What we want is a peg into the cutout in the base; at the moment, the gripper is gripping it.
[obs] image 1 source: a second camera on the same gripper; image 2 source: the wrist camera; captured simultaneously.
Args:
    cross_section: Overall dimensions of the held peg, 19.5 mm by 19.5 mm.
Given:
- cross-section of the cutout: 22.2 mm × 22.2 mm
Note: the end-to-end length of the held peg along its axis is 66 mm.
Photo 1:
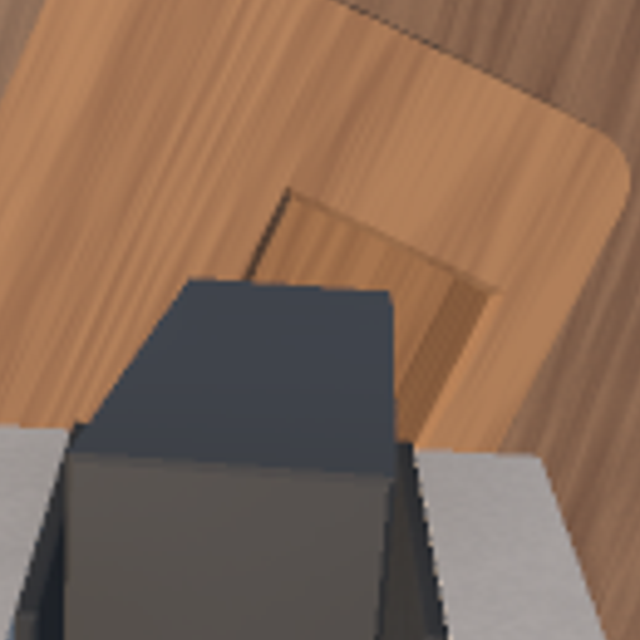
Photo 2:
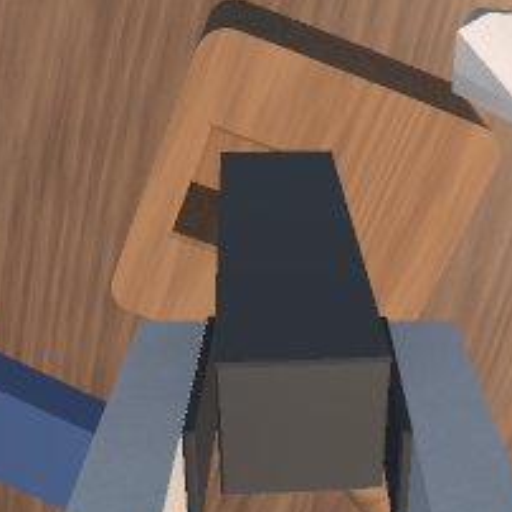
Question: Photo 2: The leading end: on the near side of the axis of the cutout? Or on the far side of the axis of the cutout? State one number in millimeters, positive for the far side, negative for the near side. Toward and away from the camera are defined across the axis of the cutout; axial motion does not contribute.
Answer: -2.9
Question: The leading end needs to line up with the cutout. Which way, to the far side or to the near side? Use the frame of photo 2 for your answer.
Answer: Far side
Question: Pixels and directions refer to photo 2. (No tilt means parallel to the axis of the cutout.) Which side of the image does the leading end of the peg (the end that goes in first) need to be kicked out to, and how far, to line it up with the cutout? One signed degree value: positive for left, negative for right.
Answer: -2°
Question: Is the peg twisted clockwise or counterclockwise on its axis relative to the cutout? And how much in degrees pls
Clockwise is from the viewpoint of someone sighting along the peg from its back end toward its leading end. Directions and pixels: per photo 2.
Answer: Counterclockwise, 22°
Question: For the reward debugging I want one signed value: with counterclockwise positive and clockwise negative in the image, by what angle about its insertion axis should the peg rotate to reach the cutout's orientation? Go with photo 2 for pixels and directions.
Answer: -22°
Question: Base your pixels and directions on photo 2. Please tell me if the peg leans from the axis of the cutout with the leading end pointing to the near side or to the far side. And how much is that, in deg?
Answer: Near side, 1°
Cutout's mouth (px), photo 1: (343, 346)
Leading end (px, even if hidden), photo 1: (284, 382)
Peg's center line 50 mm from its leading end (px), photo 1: (243, 539)
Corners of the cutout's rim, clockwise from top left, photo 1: (291, 199), (492, 296), (393, 488), (196, 396)
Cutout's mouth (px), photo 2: (246, 202)
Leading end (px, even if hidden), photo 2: (276, 201)
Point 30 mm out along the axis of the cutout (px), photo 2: (241, 276)
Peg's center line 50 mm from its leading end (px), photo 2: (293, 354)
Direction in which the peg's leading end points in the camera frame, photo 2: [-0.07, -0.38, 0.92]
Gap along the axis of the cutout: 5.8 mm
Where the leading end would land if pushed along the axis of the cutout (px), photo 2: (276, 189)
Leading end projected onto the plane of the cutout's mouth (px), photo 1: (285, 368)
